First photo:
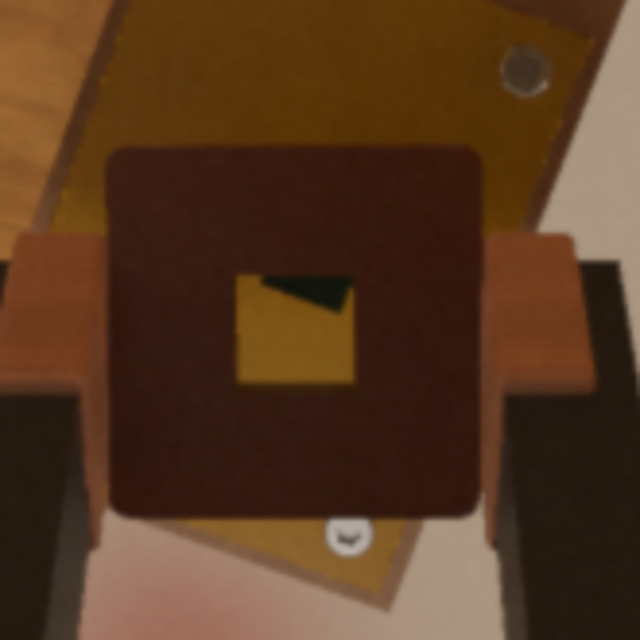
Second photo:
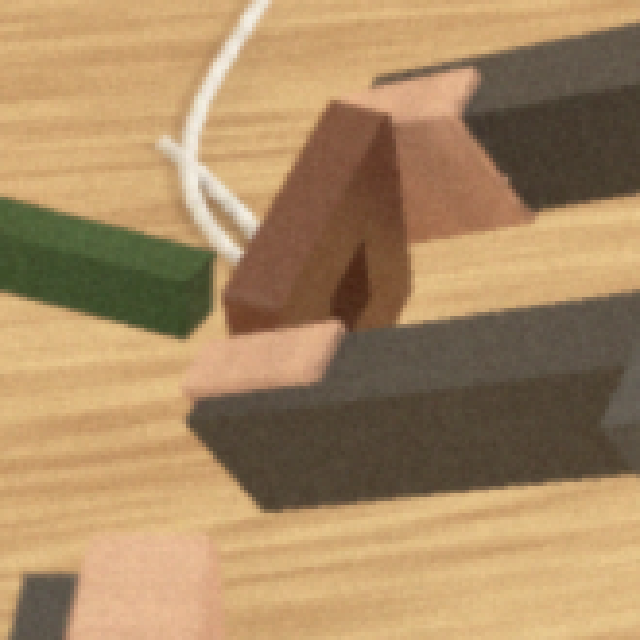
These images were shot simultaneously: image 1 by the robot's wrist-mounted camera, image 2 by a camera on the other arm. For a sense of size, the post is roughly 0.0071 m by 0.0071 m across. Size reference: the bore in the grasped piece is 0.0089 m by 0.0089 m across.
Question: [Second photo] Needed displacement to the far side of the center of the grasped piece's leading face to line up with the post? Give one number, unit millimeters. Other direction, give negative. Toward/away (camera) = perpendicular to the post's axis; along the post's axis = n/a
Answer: 2.4
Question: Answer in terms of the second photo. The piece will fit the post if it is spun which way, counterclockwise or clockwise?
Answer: clockwise
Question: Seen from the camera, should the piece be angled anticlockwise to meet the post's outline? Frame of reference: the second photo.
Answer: No
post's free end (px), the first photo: (315, 259)
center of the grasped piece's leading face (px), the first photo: (295, 324)
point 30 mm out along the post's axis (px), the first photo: (312, 300)
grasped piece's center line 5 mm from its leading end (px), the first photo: (294, 332)
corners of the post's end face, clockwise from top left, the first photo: (289, 203), (371, 233), (341, 315), (259, 284)
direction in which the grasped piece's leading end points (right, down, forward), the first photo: [0.00, -0.12, 0.99]
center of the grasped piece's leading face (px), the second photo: (292, 283)
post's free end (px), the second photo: (201, 296)
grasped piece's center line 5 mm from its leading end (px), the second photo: (338, 295)
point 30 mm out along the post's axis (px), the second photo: (472, 367)
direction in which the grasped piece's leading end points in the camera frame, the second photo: [-0.94, -0.27, 0.23]
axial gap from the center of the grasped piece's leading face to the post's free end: 10.2 mm
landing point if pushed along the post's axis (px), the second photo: (201, 260)
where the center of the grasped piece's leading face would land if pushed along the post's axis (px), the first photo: (297, 309)
